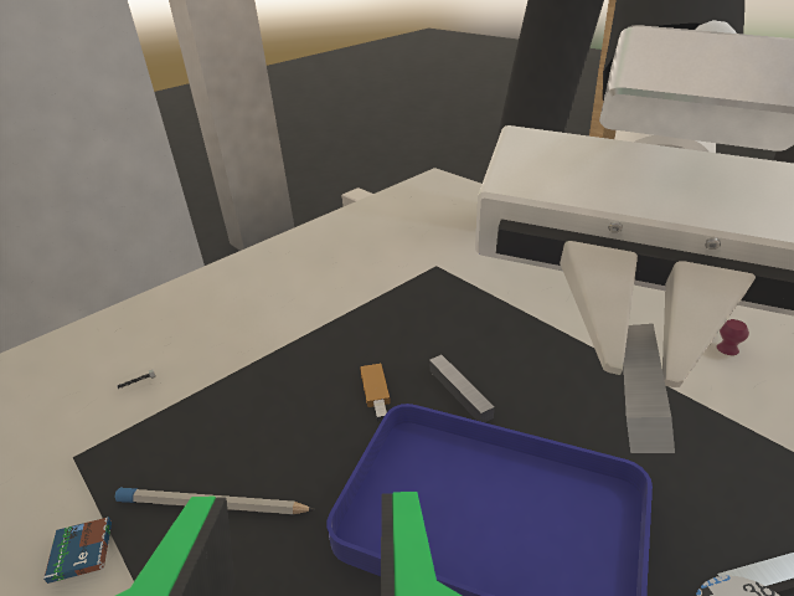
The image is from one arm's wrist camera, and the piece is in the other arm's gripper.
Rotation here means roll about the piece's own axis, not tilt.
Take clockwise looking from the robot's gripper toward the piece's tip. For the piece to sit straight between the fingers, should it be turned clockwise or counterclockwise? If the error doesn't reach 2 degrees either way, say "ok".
Counterclockwise
